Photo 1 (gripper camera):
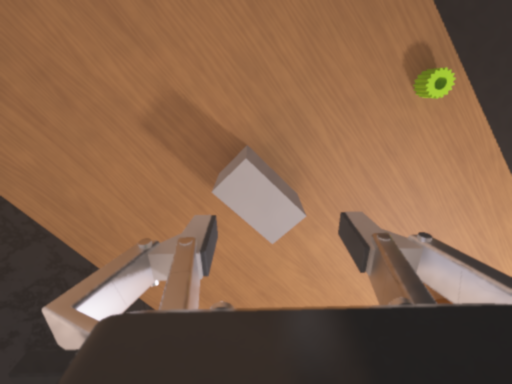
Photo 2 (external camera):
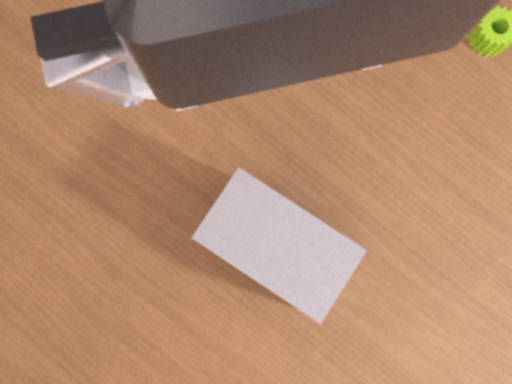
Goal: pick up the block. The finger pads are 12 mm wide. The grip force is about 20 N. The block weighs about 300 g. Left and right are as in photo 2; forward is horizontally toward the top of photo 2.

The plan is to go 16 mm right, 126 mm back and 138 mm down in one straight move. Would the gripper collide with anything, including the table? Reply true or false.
false
